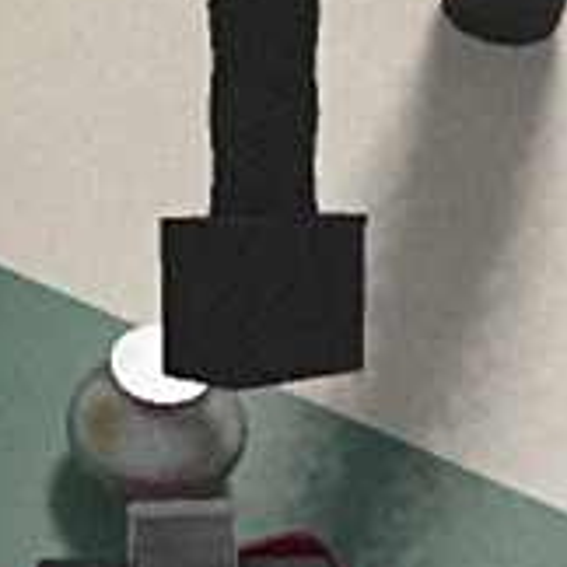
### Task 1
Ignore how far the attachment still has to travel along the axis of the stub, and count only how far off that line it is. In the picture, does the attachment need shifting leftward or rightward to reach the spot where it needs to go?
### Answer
It needs shifting leftward.
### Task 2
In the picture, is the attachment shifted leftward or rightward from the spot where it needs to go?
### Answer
It's shifted rightward.
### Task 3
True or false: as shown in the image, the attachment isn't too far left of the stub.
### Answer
True
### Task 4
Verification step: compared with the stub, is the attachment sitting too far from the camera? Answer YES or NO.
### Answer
YES
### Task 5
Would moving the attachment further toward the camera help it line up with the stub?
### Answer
Yes
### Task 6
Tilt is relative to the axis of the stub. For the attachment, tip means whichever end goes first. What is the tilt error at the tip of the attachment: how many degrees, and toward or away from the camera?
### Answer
6° toward the camera
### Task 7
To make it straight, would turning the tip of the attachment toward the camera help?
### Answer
No
